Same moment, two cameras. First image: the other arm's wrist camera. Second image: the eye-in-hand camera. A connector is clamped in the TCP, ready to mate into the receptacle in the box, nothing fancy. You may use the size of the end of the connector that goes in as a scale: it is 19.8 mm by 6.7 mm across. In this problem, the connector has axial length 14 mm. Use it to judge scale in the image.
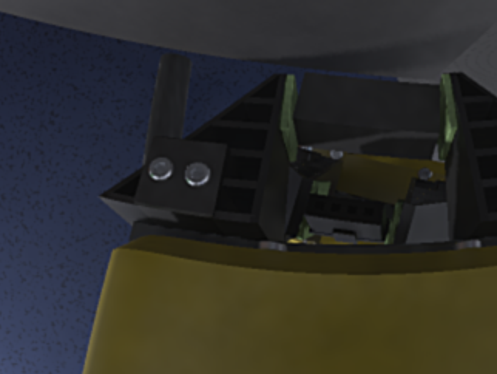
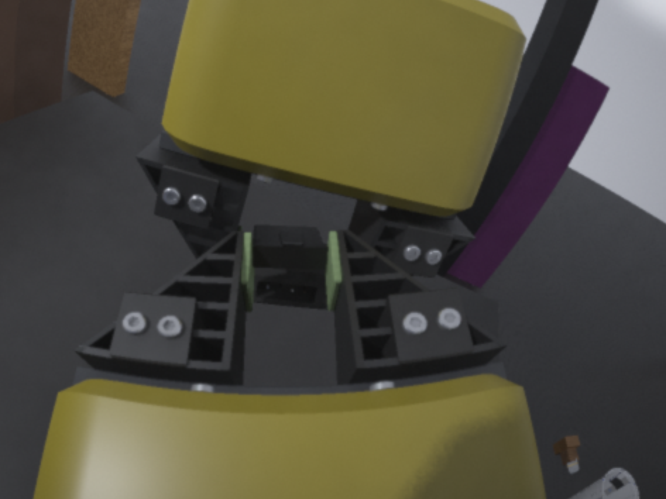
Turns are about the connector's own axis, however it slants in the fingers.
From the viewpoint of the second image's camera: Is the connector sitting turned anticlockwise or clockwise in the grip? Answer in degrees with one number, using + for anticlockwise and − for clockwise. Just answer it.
-6.2

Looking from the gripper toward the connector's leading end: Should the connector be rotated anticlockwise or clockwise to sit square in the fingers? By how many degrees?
anticlockwise, 6.2°

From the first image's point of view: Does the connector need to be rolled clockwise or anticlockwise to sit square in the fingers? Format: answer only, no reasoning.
clockwise

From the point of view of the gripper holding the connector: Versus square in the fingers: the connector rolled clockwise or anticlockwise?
clockwise
